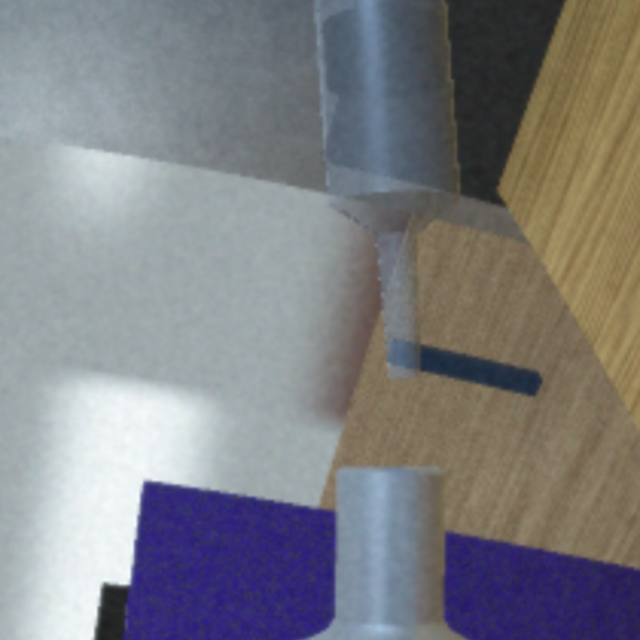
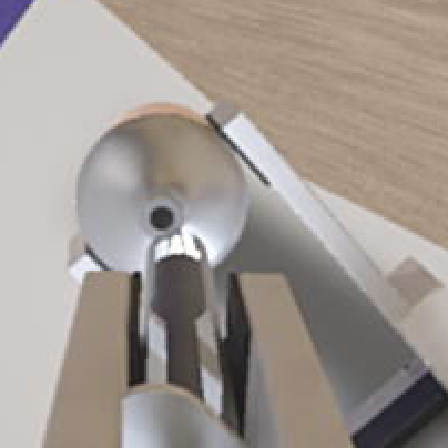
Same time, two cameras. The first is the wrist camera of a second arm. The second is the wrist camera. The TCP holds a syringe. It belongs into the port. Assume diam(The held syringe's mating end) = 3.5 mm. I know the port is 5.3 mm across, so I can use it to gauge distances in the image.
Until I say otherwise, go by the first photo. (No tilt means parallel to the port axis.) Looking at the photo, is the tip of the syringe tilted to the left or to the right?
To the right.

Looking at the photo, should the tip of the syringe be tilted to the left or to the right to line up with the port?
To the left.

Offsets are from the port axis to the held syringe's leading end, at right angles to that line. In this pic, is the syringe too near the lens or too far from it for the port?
Too near

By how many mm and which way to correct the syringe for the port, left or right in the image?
1.1 mm left

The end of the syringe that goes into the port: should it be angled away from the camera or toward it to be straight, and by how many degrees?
Toward the camera, 4°

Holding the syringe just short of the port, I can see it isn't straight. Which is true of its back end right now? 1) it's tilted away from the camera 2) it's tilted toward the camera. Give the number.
2

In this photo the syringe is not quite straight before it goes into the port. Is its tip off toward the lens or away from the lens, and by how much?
Away from the lens, 4°
